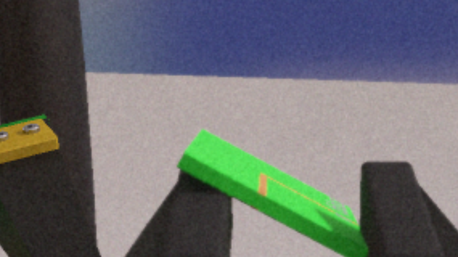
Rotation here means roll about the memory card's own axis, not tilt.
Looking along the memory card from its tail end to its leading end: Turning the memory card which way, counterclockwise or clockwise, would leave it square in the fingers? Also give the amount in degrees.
counterclockwise, 28 degrees

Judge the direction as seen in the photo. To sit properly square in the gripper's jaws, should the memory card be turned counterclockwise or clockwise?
counterclockwise

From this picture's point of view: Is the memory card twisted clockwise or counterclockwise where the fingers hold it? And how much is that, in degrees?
clockwise, 28 degrees
